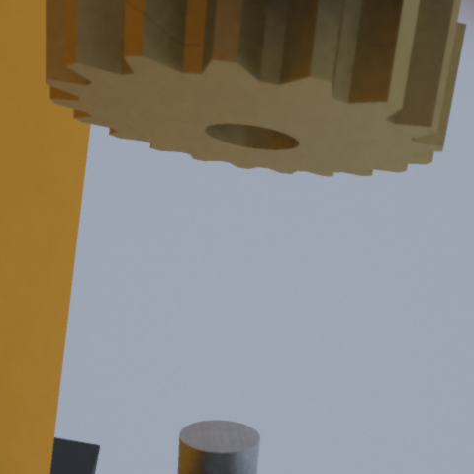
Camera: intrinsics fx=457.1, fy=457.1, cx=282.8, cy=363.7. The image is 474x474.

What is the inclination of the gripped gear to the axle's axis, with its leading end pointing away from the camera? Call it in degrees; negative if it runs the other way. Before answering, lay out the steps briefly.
If it were straight, the gripped gear would be seen about 101° from end-on
It's seen about 102° from end-on
Its back end leans 102 - 101 = 1° away from the camera, so its leading end points towards the camera
So: -1

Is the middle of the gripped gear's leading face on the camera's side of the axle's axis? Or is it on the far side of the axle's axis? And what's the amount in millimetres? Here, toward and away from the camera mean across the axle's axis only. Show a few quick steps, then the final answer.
Leading end at [252, 137], axle at [220, 435]
Gap along the axis ≈ 28.9 mm
Pushed straight on, it lands at [230, 431]
Its miss has a component of 4.1 px away from the camera
Scale that way ≈ 3.83 px/mm
Offset = 4.1 / 3.83 = 1.1 mm
So: Far side, 1.1 mm

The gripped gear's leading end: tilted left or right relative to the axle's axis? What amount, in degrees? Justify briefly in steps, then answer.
Leading end at [252, 137]
10 mm back along its center line: [264, 12]
If it were straight, that would be at [261, 11]
The difference has a component of 2.7 px right
At about 11.75 px/mm, that's 2.7 / 11.75 = 0.2 mm
Its back end leans asin(0.2 / 10) = 1° that way, so its leading end points left
So: Left, 1°
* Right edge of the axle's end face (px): [260, 437]
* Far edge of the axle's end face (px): [221, 420]
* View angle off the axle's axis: 66°
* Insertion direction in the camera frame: [-0.10, 0.96, 0.25]
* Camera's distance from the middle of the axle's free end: 4.9 cm
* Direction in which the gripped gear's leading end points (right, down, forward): [-0.12, 0.97, 0.23]
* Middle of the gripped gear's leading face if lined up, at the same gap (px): [241, 133]
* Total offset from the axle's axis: 1.5 mm
